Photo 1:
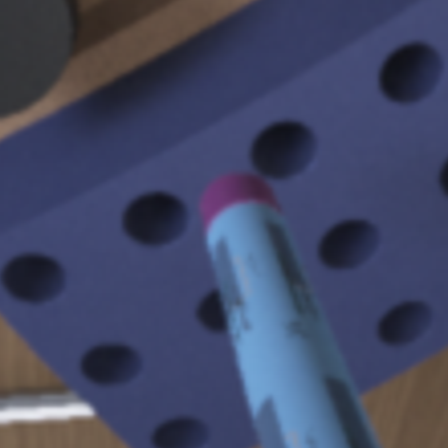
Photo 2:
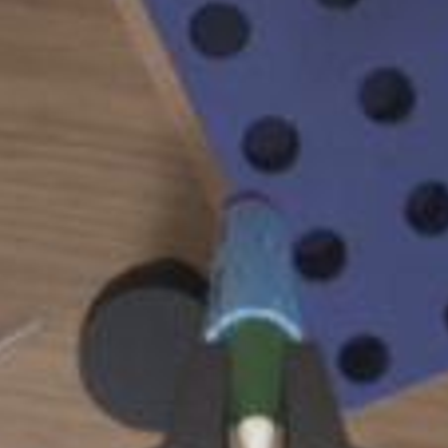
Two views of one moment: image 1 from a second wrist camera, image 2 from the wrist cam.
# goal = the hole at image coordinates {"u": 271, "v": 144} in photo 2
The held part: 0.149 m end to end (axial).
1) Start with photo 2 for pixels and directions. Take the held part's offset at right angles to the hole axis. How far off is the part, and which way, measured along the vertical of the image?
17 mm toward the bottom

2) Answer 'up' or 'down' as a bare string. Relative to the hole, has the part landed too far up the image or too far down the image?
down
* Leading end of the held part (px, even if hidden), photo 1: (237,201)
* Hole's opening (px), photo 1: (285,151)
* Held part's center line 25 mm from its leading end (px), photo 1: (256,260)
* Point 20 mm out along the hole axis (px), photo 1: (301,188)
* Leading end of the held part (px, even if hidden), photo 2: (249,219)
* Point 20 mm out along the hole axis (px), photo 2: (275,152)
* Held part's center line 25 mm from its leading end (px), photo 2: (249,239)
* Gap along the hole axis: 33 mm
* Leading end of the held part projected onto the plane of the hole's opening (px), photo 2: (246,198)
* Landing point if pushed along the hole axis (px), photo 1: (217,136)

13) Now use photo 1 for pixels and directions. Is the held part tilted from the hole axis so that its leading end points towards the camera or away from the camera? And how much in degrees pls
1 degree away

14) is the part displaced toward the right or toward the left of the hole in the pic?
toward the left

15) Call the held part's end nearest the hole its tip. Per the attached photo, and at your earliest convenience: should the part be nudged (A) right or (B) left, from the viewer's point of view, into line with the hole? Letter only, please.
A
